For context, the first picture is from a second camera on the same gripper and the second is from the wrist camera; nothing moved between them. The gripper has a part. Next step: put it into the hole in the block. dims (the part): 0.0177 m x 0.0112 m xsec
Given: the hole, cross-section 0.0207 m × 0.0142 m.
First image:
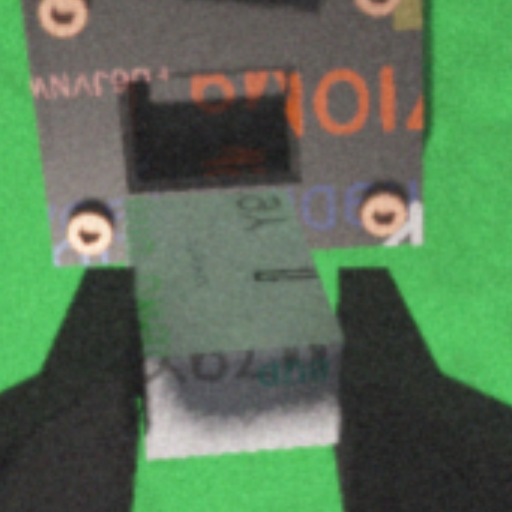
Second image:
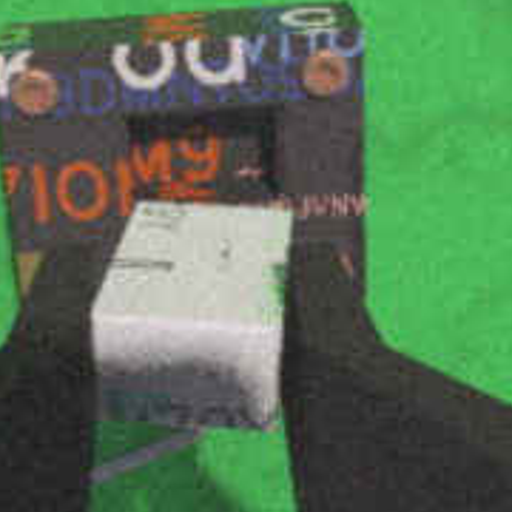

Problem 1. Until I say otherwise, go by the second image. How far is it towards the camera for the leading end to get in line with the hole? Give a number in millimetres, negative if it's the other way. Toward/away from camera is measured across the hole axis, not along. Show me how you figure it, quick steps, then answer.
The second image: leading end at (214, 248), hole at (203, 165)
The first image: leading end at (205, 236), hole at (210, 130)
Let g be the gap along the axis, d the offset away from the second image's camera, and s the offset to the right in the second image
s ≈ 0.6 mm
In the second image it looks 9.8 mm out along the axis: 0.41 g + 0.91 d = 9.8
In the first image it looks 11.7 mm out along the axis: 0.37 g - 0.93 d + 0.08 s = 11.7
Solving: g = 27.5 mm, d = -1.6 mm
So: -1.6
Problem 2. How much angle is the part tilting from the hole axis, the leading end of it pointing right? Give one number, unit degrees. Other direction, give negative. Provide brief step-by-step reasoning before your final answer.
Leading end at (214, 248)
20 mm back along its center line: (195, 328)
If it were straight, that would be at (220, 342)
The difference has a component of 24.7 px left
At about 9.85 px/mm, that's 24.7 / 9.85 = 2.5 mm
Its back end leans asin(2.5 / 20) = 7° that way, so its leading end points right
So: 7
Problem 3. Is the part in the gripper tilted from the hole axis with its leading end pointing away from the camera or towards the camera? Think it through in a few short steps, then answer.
If it were straight, the part would be seen about 28° from end-on
It's seen about 24° from end-on
Its back end leans 28 - 24 = 4° towards the camera, so its leading end points away from the camera
So: away
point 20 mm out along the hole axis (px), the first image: (209, 193)
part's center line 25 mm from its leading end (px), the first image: (238, 373)
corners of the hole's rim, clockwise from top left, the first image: (126, 84), (286, 74), (291, 175), (136, 185)
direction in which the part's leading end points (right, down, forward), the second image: [0.13, -0.29, 0.95]
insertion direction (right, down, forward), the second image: [0.00, -0.37, 0.93]
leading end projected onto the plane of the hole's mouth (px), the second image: (207, 154)
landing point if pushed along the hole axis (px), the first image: (206, 142)
